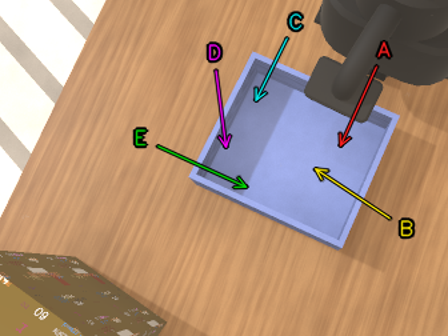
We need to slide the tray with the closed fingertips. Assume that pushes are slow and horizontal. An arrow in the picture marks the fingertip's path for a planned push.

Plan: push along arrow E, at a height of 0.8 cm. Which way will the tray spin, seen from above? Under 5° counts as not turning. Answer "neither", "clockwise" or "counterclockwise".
counterclockwise
